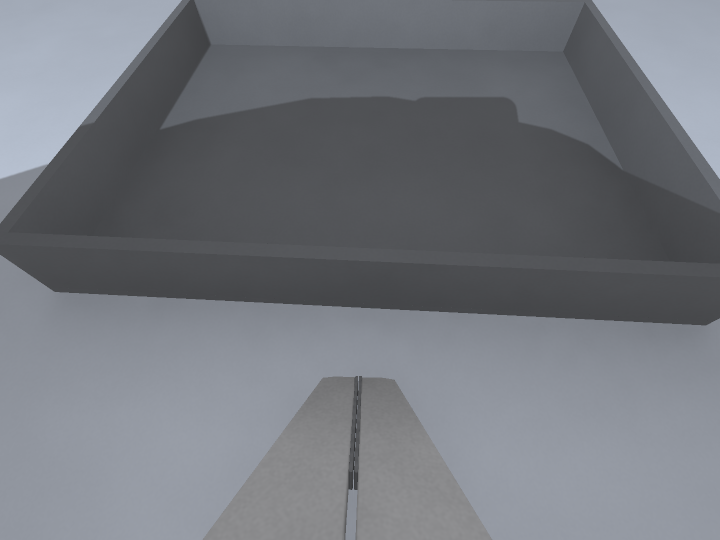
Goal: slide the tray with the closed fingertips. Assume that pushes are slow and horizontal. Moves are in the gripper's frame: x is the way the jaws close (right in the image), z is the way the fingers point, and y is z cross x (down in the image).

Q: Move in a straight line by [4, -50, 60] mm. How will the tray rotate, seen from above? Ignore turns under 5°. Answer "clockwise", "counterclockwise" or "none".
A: none

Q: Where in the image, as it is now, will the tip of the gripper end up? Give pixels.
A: [376, 169]

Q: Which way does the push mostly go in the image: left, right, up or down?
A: up

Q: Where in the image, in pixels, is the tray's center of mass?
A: [377, 128]
